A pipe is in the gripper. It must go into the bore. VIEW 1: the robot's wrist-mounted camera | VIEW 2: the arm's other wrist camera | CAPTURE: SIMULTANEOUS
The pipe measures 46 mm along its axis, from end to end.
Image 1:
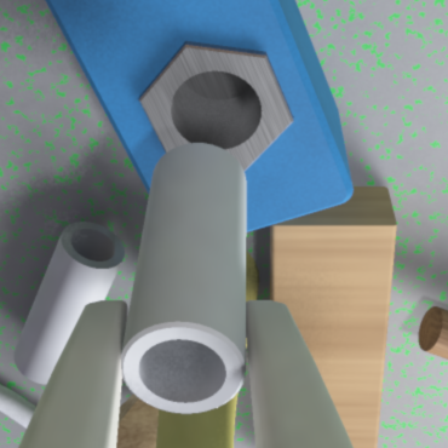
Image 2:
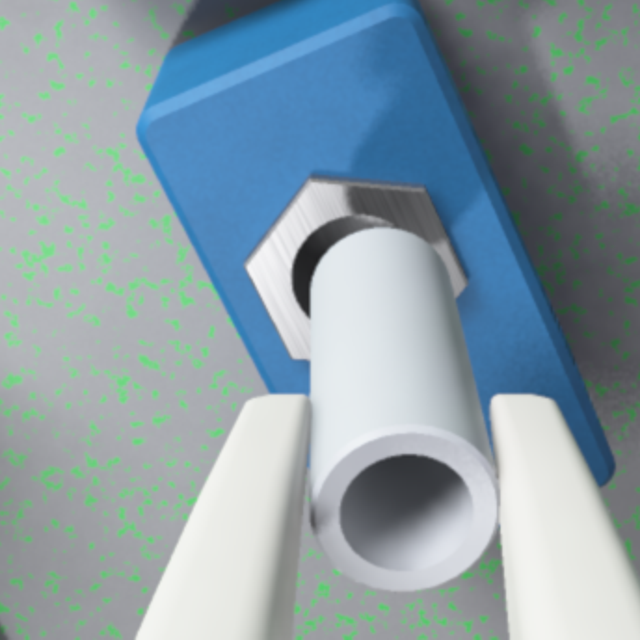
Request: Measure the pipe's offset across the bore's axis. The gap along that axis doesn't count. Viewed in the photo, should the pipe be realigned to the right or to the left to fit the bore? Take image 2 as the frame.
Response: Left
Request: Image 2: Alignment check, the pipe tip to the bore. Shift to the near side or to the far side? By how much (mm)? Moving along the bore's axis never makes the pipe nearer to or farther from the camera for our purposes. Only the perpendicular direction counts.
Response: Far side, 5.4 mm
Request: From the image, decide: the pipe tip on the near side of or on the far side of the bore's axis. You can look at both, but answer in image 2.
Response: Near side
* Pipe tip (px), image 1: [198, 183]
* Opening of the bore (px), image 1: [216, 111]
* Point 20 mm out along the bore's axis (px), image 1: [212, 166]
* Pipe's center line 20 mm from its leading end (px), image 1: [192, 251]
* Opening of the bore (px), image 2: [357, 276]
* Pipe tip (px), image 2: [381, 293]
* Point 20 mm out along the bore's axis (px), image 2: [362, 344]
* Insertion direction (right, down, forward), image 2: [-0.06, -0.28, 0.96]
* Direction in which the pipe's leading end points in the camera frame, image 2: [-0.06, -0.28, 0.96]
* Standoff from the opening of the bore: 17.4 mm
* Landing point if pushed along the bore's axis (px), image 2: [375, 238]
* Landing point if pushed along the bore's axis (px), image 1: [203, 134]
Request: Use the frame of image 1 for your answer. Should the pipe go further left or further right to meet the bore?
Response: right
